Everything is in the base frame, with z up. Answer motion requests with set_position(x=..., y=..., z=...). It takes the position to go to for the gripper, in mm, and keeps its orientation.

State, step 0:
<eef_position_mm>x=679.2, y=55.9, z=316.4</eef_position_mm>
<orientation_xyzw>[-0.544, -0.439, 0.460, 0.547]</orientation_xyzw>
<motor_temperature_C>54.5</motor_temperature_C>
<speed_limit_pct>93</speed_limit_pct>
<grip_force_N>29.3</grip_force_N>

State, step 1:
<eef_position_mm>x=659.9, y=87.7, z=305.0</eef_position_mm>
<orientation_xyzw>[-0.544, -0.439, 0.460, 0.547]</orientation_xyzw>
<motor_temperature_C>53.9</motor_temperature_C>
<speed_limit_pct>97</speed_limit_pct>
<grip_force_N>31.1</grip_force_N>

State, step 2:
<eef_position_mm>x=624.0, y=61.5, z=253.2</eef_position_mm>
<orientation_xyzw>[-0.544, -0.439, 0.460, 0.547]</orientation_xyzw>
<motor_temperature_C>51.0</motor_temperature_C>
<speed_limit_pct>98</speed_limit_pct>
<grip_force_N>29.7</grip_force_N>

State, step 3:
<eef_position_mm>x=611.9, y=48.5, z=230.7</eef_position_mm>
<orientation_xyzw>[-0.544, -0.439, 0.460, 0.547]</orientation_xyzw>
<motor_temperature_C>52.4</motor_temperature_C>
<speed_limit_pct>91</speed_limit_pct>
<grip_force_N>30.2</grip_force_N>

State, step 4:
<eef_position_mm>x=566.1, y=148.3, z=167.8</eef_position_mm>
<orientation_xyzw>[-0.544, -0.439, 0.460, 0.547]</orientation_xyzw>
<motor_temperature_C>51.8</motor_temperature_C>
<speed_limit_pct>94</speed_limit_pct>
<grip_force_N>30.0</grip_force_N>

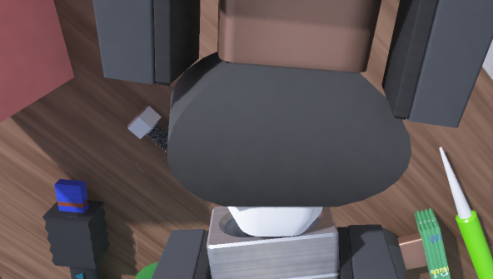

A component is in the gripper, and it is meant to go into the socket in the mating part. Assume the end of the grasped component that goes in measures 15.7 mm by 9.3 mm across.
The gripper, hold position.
set_position(x=566.1, y=148.3, z=167.8)

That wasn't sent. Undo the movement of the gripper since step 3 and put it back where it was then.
set_position(x=611.9, y=48.5, z=230.7)
